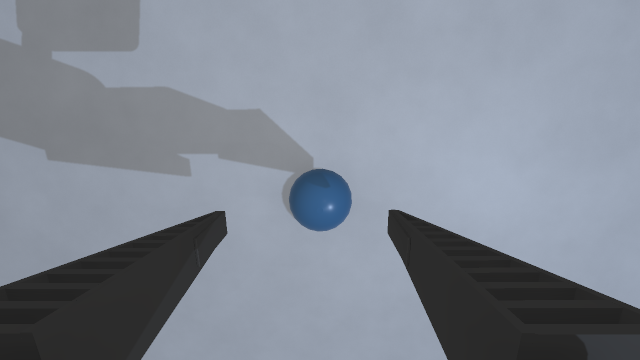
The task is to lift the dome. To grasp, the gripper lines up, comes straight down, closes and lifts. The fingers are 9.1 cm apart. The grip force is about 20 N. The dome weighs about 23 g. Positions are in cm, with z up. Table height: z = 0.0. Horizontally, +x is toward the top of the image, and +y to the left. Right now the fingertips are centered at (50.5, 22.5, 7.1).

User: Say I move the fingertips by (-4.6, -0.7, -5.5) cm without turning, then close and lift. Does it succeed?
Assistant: No.

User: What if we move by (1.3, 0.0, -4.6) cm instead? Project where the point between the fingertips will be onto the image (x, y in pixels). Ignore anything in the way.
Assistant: (310, 180)

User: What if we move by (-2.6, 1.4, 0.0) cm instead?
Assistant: (283, 263)

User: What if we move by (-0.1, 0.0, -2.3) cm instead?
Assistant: (309, 209)
